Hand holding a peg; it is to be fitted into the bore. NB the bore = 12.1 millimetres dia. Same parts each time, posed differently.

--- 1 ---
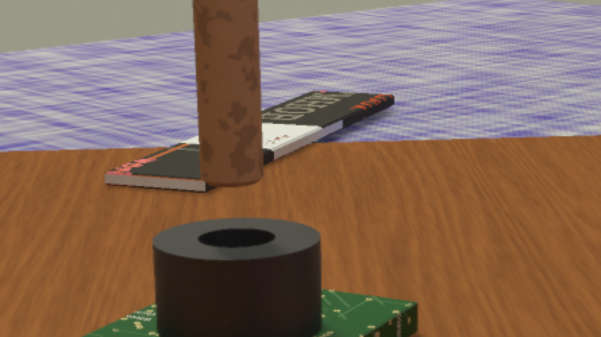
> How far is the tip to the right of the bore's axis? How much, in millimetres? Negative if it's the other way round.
-0.4
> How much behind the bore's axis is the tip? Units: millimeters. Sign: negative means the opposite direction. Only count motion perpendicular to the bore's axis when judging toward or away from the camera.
0.1
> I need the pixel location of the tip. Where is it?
[232, 181]
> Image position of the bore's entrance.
[236, 237]
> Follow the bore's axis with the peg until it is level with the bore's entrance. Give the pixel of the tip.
[234, 237]

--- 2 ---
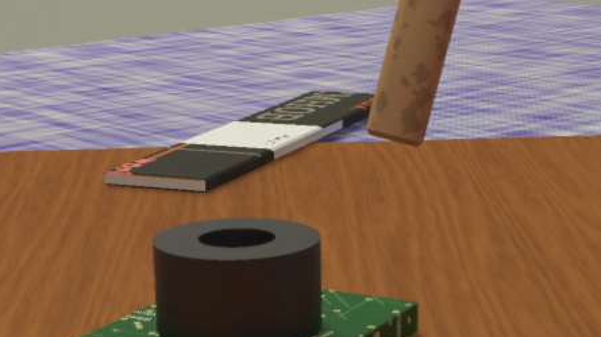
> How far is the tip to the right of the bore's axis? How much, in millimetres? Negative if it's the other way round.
25.2
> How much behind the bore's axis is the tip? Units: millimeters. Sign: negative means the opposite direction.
19.9
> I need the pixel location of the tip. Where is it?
[392, 140]
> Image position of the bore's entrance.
[236, 237]
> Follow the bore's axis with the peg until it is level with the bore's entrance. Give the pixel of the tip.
[393, 205]

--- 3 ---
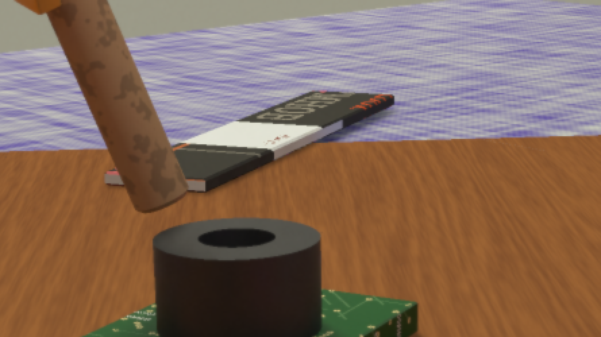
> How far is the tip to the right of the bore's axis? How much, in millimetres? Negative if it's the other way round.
-11.4
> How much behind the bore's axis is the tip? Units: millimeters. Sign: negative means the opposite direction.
19.2
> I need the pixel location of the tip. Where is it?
[163, 202]
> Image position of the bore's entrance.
[236, 237]
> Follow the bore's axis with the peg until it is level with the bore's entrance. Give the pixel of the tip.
[164, 211]

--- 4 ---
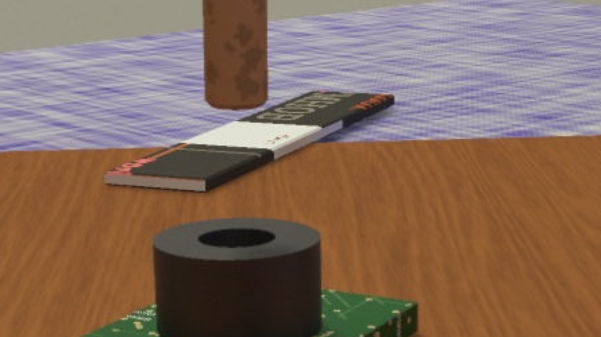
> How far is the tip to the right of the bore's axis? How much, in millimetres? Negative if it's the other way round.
0.6
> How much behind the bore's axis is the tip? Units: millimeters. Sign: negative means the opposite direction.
3.9
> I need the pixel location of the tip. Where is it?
[236, 105]
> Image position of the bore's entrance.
[236, 237]
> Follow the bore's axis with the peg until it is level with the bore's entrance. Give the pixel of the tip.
[240, 231]

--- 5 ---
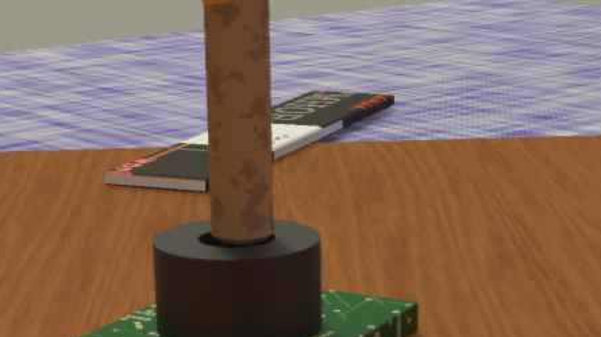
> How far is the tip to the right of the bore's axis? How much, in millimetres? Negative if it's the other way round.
0.9
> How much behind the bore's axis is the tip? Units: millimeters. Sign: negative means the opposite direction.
-0.6
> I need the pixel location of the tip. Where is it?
[242, 237]
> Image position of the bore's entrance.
[236, 237]
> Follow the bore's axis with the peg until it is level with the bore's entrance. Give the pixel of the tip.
[242, 238]

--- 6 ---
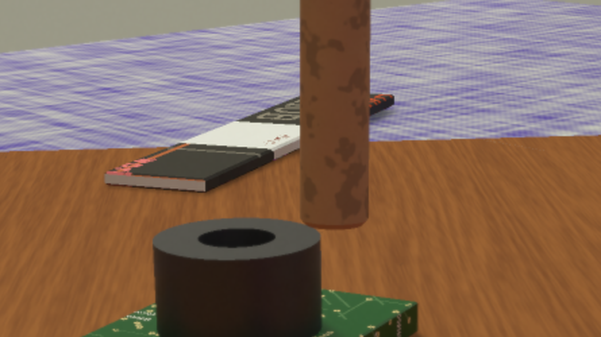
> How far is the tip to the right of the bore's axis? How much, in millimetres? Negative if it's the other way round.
14.5
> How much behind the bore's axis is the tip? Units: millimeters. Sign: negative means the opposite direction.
-18.9
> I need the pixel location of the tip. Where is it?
[334, 224]
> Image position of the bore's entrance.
[236, 237]
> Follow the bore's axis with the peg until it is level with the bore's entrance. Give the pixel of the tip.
[334, 268]

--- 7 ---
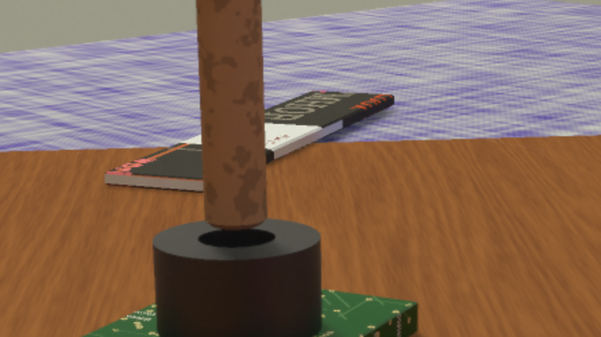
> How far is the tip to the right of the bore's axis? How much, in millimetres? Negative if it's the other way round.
0.0
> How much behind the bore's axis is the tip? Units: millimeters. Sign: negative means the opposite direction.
0.0
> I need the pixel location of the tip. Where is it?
[236, 223]
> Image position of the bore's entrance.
[236, 237]
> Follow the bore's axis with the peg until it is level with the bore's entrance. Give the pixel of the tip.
[236, 237]

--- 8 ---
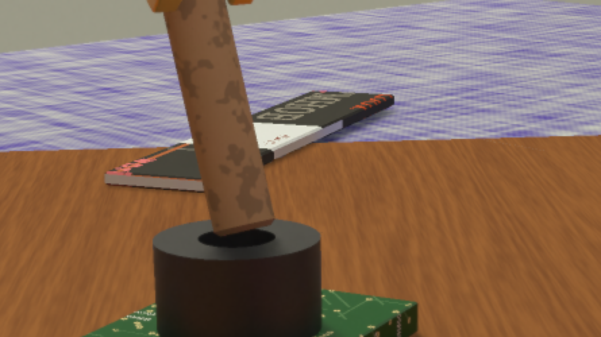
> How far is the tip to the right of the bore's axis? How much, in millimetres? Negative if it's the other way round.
1.4
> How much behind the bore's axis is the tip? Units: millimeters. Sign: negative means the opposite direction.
-1.4
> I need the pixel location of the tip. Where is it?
[245, 230]
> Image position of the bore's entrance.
[236, 237]
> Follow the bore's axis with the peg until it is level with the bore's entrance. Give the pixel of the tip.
[245, 239]
